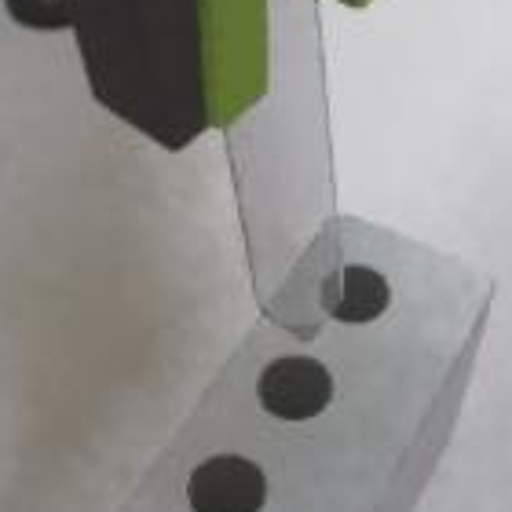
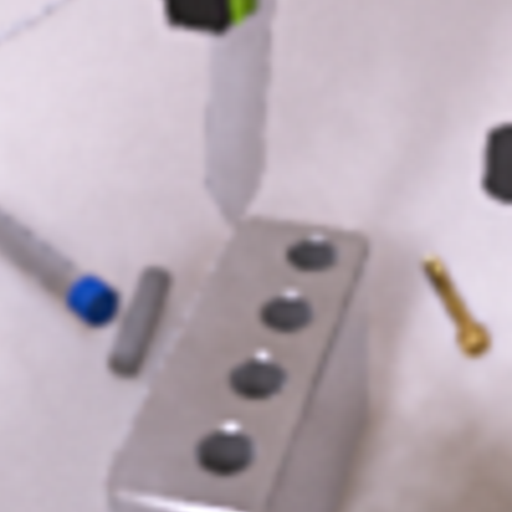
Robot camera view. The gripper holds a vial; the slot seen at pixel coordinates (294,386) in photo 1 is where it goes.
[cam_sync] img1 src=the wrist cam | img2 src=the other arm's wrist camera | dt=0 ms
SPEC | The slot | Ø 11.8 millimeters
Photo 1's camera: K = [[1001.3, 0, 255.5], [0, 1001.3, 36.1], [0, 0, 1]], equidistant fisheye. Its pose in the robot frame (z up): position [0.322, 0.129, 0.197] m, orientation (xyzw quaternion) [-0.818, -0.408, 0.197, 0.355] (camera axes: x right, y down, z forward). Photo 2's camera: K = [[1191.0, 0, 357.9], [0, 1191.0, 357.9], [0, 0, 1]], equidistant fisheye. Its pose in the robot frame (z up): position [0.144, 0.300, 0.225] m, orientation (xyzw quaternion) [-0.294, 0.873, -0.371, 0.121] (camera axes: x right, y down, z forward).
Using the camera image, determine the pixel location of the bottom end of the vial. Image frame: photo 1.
[305, 334]
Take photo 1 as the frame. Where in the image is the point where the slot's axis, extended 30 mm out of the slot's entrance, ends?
[294, 283]
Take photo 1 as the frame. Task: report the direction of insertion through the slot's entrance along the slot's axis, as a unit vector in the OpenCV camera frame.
[0.03, 0.74, 0.67]
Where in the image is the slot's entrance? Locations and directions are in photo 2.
[258, 377]
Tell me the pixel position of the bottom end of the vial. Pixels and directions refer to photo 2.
[231, 219]
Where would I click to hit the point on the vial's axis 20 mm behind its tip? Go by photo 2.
[235, 134]
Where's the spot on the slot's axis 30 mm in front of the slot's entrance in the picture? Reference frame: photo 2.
[250, 263]
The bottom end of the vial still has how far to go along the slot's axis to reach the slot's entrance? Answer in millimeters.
33 mm
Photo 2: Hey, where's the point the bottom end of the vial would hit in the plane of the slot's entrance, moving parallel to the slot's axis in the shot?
[241, 346]
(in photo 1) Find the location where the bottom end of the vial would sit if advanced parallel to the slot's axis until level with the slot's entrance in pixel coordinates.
[303, 443]
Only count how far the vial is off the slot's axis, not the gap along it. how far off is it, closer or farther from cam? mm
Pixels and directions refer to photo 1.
closer, 10 mm
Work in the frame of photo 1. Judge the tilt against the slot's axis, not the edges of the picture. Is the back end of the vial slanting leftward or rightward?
It slants leftward.
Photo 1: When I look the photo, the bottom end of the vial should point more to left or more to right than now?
left
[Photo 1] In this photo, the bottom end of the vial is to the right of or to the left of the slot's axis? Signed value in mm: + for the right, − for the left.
1
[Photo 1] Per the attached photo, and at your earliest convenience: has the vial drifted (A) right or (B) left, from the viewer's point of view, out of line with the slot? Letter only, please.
A
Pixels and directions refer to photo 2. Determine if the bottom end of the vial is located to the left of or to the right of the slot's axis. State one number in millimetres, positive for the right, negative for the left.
-3
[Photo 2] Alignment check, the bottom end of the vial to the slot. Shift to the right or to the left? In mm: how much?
3 mm right
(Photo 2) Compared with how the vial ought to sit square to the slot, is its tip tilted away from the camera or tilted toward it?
Away from the camera
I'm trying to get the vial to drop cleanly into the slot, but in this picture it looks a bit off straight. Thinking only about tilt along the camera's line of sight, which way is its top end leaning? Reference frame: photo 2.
Toward the camera
